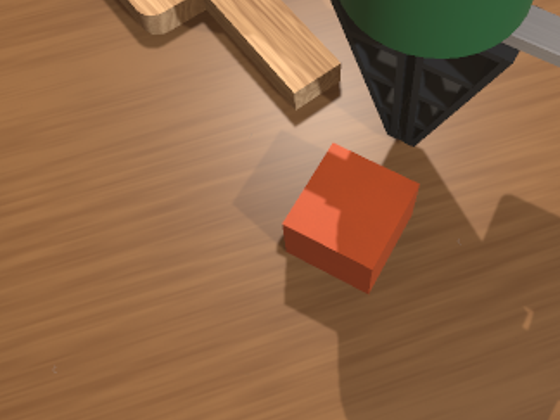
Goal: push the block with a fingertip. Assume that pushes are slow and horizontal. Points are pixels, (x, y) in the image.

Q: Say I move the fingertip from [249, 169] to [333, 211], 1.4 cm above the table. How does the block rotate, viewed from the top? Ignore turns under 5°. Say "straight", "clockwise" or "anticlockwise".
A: straight
